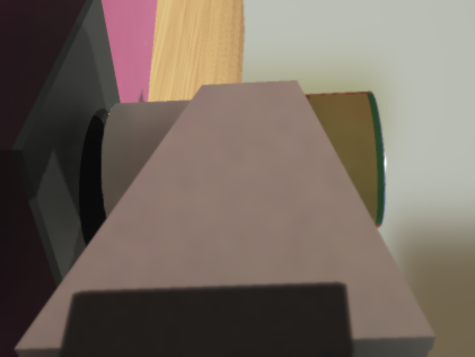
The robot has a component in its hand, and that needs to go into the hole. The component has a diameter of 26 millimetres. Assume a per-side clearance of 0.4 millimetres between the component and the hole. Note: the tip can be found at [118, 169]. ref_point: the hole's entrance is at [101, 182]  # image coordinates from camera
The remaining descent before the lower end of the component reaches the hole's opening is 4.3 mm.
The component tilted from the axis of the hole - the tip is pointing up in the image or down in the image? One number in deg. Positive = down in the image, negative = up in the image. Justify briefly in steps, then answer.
Tip at [118, 169]
50 mm back along its center line: [375, 158]
If it were straight, that would be at [375, 169]
The difference has a component of 11.3 px up in the image
At about 5.24 px/mm, that's 11.3 / 5.24 = 2.2 mm
Its tail end leans asin(2.2 / 50) = 3° that way, so its tip points down in the image
Final answer: 3
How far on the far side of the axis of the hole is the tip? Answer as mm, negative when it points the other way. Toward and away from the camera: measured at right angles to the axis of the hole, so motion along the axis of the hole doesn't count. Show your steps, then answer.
Tip at [118, 169], hole at [101, 182]
Gap along the axis ≈ 4.3 mm
Pushed straight in, it lands at [96, 169]
Its miss has a component of 5.6 px toward the camera
Scale that way ≈ 1.4 px/mm
Offset = 5.6 / 1.4 = 4.0 mm
Final answer: -4.0
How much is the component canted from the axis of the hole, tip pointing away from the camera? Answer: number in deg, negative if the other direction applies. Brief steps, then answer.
Tip at [118, 169]
50 mm back along its center line: [375, 158]
If it were straight, that would be at [375, 169]
The difference has a component of 0.6 px toward the camera
At about 0.77 px/mm, that's 0.6 / 0.77 = 0.8 mm
Its tail end leans asin(0.8 / 50) = 1° that way, so its tip points away from the camera
Final answer: 1
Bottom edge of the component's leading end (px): [119, 237]
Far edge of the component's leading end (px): [134, 170]
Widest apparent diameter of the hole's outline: 135 px
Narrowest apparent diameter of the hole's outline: 36 px
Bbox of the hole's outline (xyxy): [81, 115, 118, 250]
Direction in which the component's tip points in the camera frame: [-1.00, 0.05, 0.04]
